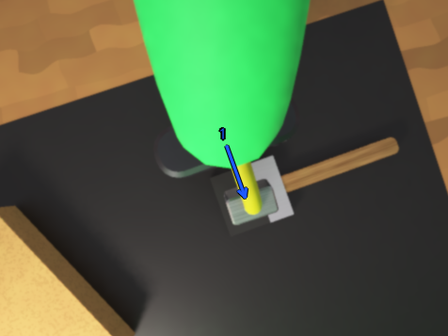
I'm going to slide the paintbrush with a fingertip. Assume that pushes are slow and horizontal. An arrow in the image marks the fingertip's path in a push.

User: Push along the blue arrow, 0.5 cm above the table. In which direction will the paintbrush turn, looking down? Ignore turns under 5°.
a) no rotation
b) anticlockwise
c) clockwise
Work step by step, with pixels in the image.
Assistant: The push goes from [226, 146] to [244, 197].
In the image, it goes mostly down.
The center of mass is at [282, 184].
The push's line passes left of the center of mass.
Pushing down, left of the center of mass, turns it counterclockwise.
Answer: b
